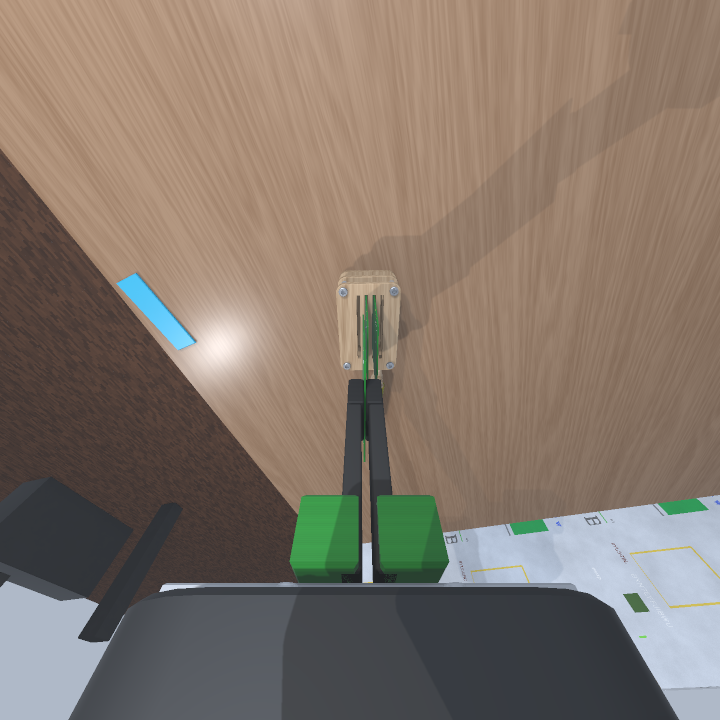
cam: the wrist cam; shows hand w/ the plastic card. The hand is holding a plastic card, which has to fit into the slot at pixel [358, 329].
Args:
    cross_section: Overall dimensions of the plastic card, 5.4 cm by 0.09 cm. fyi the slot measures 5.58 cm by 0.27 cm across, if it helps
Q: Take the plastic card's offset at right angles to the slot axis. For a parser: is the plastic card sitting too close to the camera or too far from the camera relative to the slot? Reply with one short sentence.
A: It is too far from the camera.
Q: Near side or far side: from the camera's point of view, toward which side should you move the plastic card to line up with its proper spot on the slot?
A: Near side
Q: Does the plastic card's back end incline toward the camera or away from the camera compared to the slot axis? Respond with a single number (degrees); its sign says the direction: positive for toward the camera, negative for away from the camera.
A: +10
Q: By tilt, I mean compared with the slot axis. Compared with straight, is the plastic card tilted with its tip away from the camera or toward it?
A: It's tilted with its tip away from the camera.
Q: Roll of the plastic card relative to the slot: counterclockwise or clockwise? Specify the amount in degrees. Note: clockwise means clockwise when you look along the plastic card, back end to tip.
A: 1° clockwise
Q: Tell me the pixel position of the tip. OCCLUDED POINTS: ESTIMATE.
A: (363, 349)
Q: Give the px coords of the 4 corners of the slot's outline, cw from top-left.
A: (356, 295), (359, 295), (360, 358), (357, 358)
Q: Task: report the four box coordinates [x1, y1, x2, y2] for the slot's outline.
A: [356, 295, 360, 358]
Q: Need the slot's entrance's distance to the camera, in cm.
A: 21.2 cm
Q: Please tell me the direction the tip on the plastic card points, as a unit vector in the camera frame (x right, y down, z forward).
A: [0.00, -0.39, 0.92]
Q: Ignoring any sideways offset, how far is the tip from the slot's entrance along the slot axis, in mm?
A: 19.3 mm
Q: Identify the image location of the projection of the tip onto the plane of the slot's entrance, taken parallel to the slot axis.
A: (362, 337)
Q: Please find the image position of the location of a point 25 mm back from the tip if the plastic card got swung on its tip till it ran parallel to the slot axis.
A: (363, 368)
